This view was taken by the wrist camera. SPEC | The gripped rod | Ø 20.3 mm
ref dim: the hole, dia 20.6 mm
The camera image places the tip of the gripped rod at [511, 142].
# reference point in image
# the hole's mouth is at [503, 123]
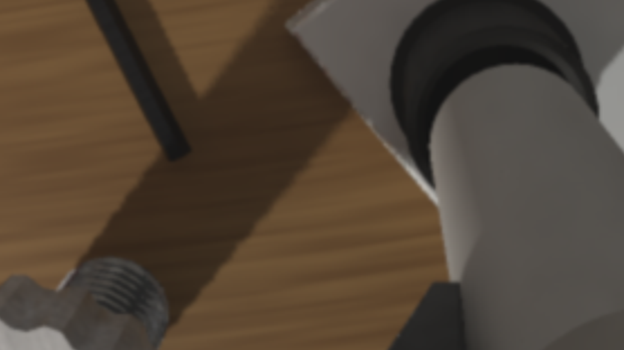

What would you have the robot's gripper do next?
It's lined up and straight, so guide it straight in.
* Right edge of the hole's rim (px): [580, 121]
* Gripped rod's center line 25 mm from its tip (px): [537, 200]
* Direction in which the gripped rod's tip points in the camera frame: [-0.03, -0.08, 1.00]
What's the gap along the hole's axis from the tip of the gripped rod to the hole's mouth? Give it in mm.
Can't tell exactly from nearly end-on: about 0 to 15 mm. A look from the side would help.
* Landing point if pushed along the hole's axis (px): [503, 122]
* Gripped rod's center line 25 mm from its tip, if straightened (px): [535, 200]
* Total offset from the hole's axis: 0.1 mm
